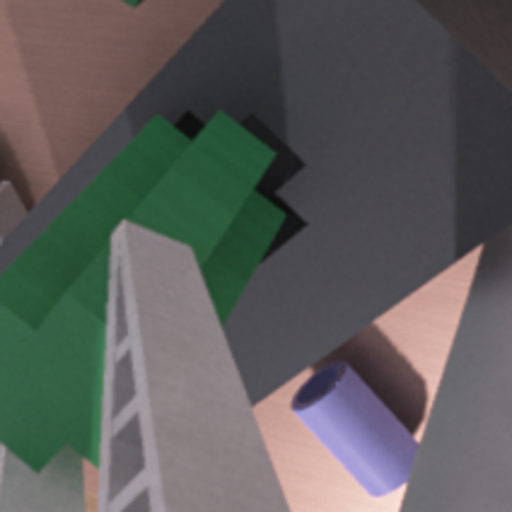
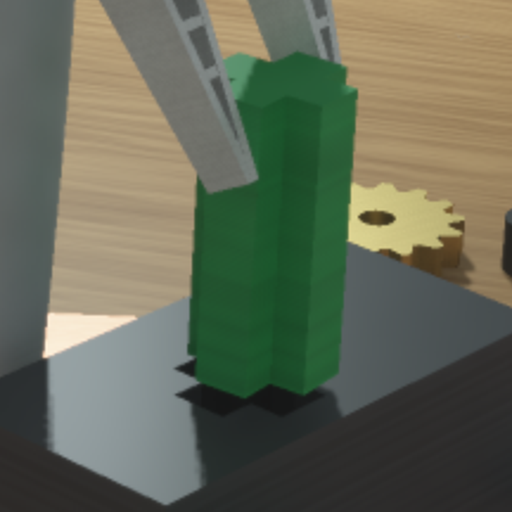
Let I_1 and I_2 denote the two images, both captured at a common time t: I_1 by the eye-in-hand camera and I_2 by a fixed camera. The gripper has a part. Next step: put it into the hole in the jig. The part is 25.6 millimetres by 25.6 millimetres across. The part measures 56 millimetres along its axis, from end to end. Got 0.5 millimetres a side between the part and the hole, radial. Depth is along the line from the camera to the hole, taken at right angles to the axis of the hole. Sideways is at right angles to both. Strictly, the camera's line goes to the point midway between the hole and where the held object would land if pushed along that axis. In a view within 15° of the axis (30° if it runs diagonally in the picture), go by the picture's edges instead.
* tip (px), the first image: (202, 187)
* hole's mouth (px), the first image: (225, 188)
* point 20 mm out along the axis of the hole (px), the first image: (184, 245)
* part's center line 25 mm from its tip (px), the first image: (146, 261)
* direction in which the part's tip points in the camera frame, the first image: [0.41, -0.41, 0.81]
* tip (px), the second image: (262, 364)
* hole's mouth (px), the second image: (249, 381)
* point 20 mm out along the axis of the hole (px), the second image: (255, 282)
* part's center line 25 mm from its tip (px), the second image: (270, 238)
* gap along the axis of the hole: 4.8 mm
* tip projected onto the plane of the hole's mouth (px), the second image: (261, 387)
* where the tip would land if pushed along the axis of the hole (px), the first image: (211, 175)
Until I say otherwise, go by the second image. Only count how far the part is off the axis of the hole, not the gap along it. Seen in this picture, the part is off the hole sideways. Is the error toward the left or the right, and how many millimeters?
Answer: Toward the right, 2.3 mm
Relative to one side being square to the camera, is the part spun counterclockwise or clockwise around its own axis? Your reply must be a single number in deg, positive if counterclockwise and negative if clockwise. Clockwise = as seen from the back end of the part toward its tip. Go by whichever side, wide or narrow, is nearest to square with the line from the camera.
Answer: -35
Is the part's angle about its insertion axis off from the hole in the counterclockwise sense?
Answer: Yes.
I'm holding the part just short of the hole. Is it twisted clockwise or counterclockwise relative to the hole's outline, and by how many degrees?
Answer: Counterclockwise, 7 degrees.
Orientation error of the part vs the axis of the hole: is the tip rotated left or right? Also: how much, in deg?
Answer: 0°
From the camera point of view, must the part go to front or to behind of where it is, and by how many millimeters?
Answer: To behind, 2.1 mm
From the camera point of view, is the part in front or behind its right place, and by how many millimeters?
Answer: In front, 2.1 mm
